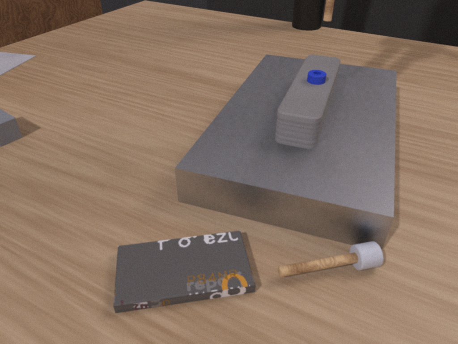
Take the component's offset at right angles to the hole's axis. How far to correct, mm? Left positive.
1 mm
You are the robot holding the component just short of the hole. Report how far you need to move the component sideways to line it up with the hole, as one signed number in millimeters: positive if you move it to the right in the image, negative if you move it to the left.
-1 mm
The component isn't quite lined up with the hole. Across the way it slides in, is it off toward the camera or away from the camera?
away
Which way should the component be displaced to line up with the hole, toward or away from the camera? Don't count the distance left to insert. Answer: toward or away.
toward
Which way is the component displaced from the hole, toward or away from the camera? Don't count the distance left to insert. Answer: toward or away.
away
